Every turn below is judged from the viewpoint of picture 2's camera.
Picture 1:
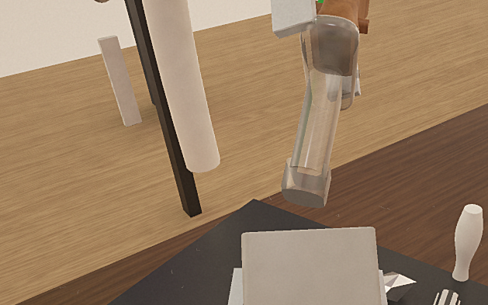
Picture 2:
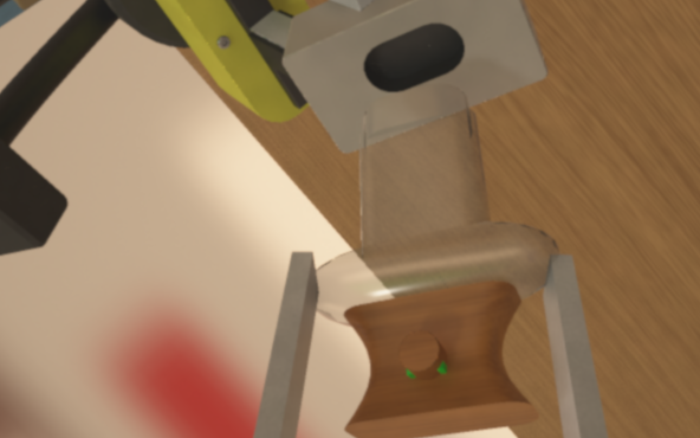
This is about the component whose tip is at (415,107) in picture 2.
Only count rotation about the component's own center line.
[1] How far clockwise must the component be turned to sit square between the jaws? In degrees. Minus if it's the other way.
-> +17
